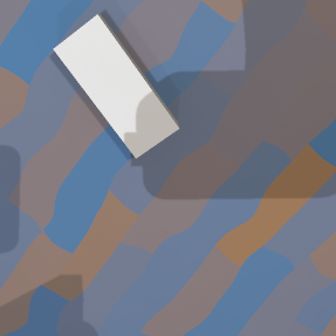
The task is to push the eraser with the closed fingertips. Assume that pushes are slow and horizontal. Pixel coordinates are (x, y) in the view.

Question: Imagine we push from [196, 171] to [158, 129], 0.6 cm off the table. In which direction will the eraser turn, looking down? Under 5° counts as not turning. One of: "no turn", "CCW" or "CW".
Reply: no turn
